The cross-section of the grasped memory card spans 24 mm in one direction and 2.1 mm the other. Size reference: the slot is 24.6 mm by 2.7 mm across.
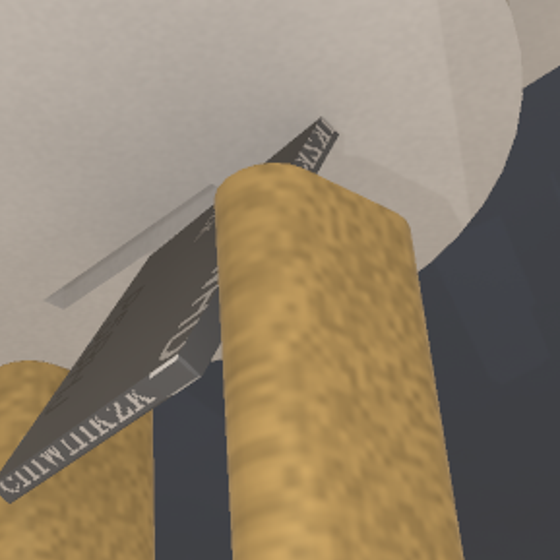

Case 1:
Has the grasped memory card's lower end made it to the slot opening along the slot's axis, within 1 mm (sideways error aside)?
Yes

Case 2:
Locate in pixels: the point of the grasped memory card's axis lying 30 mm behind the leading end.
(96, 419)

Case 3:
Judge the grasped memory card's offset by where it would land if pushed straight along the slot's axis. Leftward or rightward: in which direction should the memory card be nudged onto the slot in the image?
Leftward

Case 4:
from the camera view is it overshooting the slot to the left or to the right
to the right

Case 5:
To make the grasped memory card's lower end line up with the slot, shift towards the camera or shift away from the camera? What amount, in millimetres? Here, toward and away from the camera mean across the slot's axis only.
Away, 8.3 mm

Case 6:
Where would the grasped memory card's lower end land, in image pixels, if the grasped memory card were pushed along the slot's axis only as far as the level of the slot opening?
(237, 193)

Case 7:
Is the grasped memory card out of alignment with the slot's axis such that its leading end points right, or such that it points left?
Right

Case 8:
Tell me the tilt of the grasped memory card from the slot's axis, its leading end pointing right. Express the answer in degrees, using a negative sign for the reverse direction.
23

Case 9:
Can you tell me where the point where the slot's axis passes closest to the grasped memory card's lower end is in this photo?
(132, 256)

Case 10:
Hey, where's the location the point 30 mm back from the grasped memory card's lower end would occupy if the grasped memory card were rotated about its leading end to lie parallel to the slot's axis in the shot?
(259, 517)

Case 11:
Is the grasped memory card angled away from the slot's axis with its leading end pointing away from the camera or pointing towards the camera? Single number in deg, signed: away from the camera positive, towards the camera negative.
19

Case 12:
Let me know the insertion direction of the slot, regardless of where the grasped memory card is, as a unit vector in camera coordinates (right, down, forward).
[0.01, -0.83, 0.56]

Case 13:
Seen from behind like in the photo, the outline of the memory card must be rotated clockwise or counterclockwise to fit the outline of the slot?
clockwise

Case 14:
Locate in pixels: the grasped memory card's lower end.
(238, 198)

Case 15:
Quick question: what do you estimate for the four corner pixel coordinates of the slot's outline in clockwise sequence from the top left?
(42, 300), (211, 183), (233, 195), (63, 309)

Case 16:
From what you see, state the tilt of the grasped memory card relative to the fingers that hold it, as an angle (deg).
29°
